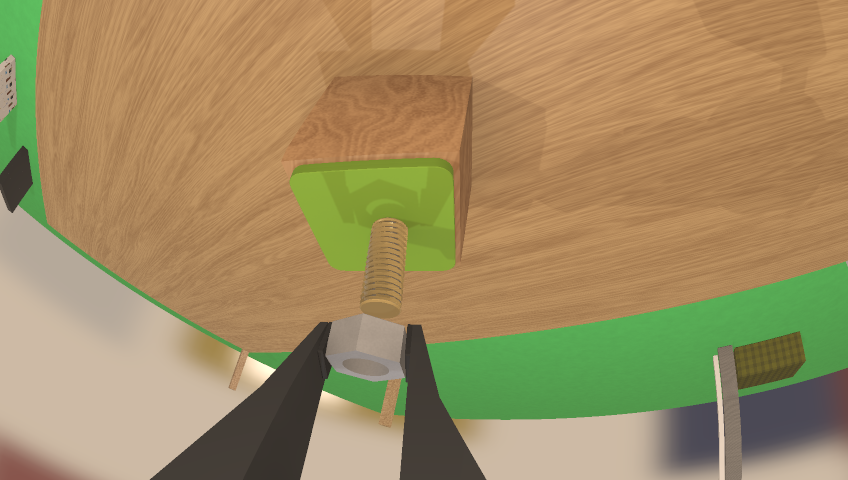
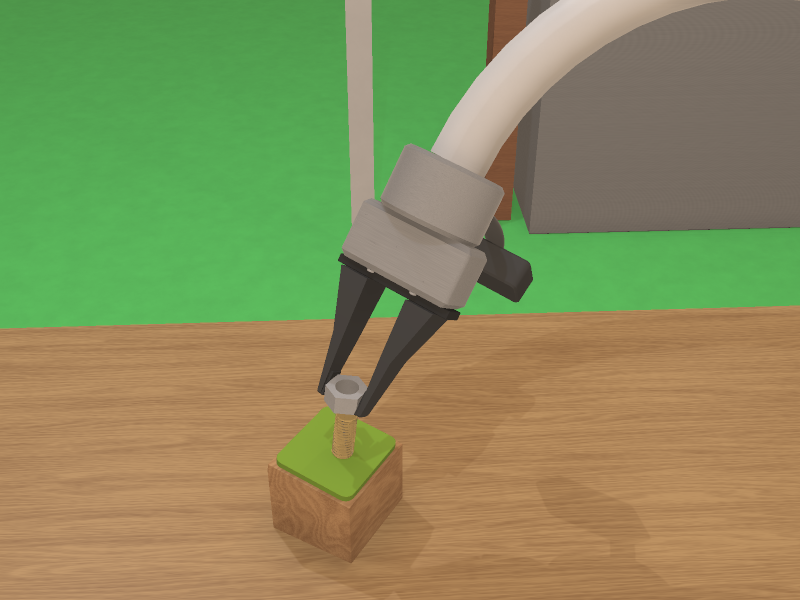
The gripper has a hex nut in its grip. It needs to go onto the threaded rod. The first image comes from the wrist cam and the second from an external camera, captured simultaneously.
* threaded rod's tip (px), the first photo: [380, 310]
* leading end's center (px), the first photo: [371, 332]
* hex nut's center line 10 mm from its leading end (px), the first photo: [367, 358]
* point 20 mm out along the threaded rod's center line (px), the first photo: [374, 362]
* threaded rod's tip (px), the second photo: [346, 413]
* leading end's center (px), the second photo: [345, 402]
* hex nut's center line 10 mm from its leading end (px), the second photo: [346, 391]
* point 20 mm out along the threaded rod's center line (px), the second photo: [349, 392]
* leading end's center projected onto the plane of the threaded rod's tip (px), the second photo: [344, 411]
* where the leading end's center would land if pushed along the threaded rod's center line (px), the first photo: [374, 310]

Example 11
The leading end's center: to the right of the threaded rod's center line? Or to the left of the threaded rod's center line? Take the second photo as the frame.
left

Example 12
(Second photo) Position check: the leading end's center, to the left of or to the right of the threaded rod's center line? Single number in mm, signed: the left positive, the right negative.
2

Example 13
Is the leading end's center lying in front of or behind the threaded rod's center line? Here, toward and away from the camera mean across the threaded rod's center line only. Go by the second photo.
behind

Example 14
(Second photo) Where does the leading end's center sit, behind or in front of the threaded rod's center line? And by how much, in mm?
1 mm behind

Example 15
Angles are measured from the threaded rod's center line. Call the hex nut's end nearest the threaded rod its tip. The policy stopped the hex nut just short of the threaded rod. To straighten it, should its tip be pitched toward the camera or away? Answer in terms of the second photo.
Its tip should be pitched away from the camera.

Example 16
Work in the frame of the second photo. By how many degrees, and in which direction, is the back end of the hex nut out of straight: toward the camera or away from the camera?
5°, away from the camera

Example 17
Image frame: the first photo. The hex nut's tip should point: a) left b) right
a

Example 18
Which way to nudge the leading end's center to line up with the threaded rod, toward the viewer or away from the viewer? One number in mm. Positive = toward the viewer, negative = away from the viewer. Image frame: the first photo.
0

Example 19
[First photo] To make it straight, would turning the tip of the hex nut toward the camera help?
Yes

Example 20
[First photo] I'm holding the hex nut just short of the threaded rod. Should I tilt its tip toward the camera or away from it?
Toward the camera.
